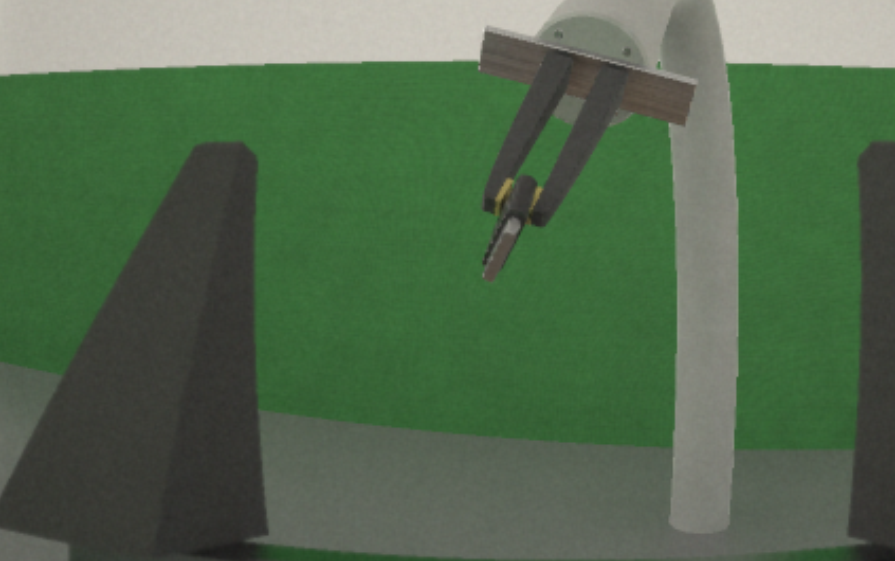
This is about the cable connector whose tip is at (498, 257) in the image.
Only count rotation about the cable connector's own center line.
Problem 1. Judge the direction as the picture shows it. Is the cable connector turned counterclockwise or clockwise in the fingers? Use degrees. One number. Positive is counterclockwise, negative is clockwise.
-14
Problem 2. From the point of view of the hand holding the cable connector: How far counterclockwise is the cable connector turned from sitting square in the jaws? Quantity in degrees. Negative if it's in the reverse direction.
+14
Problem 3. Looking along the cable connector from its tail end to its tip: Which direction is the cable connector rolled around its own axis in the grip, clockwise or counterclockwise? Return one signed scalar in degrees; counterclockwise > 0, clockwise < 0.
+14
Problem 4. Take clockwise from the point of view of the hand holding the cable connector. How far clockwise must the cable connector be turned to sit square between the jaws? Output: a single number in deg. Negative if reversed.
+14
